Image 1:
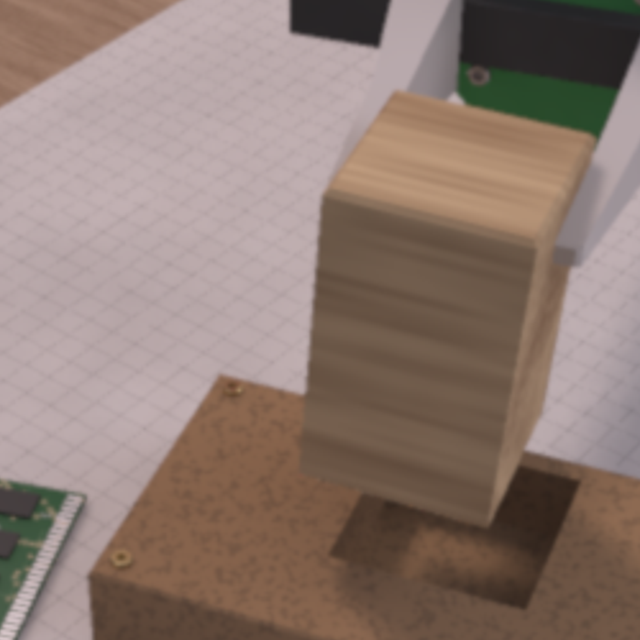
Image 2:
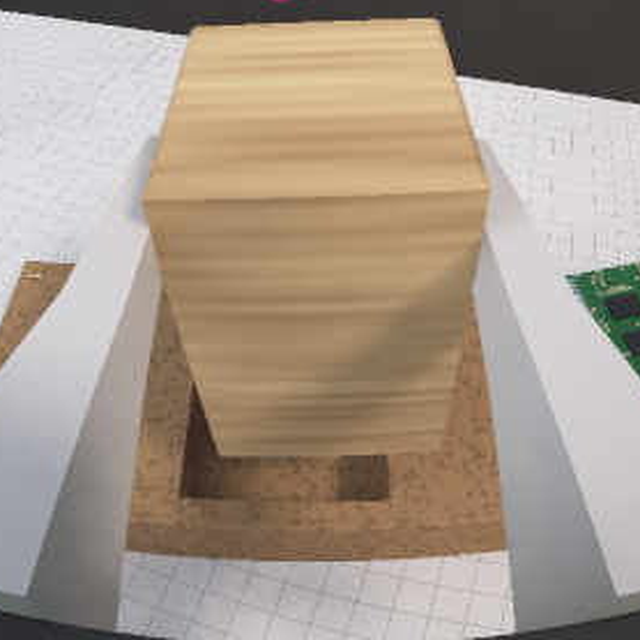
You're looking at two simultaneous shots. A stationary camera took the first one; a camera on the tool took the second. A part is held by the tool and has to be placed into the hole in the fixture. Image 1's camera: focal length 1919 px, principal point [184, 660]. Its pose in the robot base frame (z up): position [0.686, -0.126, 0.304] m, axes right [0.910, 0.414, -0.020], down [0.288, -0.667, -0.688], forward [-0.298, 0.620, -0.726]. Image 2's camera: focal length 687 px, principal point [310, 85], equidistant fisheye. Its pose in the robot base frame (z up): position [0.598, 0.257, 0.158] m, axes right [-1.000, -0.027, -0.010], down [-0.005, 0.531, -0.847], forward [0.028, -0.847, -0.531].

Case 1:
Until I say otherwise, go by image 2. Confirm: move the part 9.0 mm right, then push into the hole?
Not yet. That move goes the wrong way. Shift the part 9.0 mm left. Then guide it straight in.
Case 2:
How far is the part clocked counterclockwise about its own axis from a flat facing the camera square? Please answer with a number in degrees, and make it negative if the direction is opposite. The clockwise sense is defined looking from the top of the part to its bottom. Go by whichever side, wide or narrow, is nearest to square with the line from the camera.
-2
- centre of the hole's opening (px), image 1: [456, 517]
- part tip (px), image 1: [422, 446]
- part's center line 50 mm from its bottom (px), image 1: [450, 245]
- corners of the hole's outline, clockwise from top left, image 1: [394, 433], [581, 480], [526, 610], [327, 556]
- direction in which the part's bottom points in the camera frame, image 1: [-0.02, 0.69, 0.72]
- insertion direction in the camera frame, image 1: [0.02, 0.69, 0.73]
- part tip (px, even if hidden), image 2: [327, 370]
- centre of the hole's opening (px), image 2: [286, 414]
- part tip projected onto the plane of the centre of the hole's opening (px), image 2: [327, 413]
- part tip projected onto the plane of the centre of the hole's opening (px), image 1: [416, 508]
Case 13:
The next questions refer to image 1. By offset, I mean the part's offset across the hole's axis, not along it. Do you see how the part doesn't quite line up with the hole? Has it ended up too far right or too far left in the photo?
It's ended up too far left.
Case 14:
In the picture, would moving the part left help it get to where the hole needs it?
No
